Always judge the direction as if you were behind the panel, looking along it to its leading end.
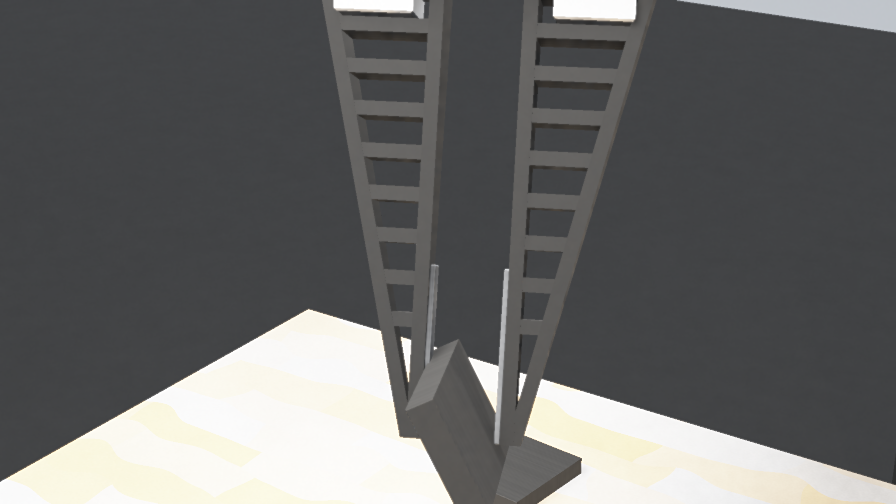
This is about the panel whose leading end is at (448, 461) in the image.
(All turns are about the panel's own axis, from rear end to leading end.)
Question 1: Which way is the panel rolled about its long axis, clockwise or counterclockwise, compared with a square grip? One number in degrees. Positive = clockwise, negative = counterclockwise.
+27.6
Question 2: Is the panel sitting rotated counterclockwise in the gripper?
no
